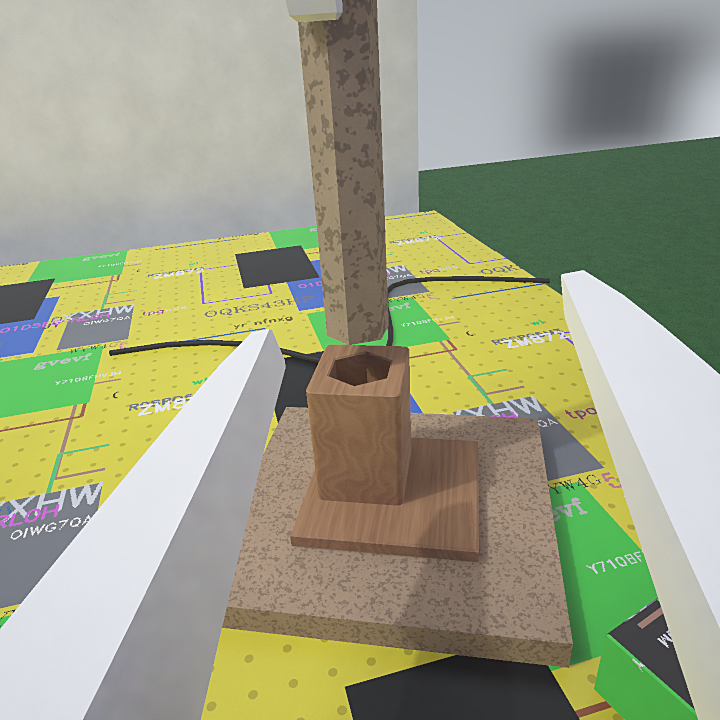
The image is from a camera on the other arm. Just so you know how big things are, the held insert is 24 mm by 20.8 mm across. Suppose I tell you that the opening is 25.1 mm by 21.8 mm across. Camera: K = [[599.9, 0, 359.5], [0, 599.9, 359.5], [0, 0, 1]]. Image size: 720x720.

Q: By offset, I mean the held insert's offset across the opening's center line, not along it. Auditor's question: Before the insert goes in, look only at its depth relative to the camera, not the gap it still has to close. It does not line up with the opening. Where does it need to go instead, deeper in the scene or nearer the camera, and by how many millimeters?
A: Nearer the camera, 7.1 mm

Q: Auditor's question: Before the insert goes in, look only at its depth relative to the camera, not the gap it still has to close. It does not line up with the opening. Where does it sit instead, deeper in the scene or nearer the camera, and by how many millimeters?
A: Deeper in the scene, 7.1 mm

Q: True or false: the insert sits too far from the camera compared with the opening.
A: True

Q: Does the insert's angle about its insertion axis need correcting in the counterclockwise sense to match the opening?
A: Yes.
